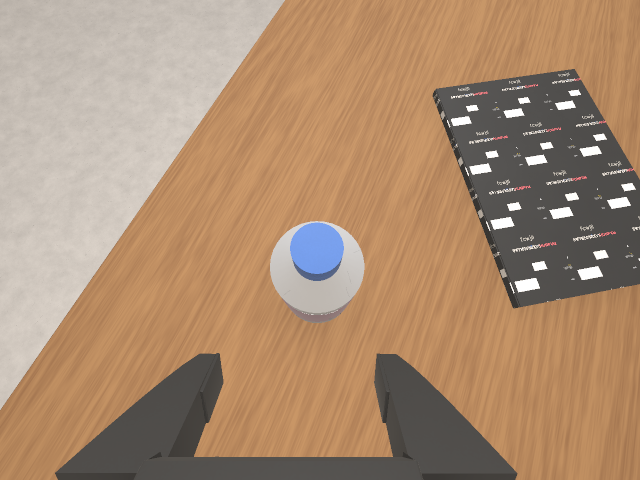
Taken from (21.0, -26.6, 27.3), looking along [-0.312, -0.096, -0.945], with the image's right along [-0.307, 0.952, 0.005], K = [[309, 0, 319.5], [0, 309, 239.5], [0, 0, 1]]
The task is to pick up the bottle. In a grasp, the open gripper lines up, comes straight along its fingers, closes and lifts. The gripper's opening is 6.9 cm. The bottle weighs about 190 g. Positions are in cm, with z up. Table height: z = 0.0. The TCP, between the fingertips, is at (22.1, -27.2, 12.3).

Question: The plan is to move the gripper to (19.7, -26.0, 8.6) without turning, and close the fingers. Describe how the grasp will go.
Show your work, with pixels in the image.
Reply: Open fingertips: (277, 327) and (395, 328)
Their height above the table: 8.6 cm
Way in: clear.
Between the pads: nothing. They close 0.7 cm short of it.
Answer: The fingers miss it, and close on air.
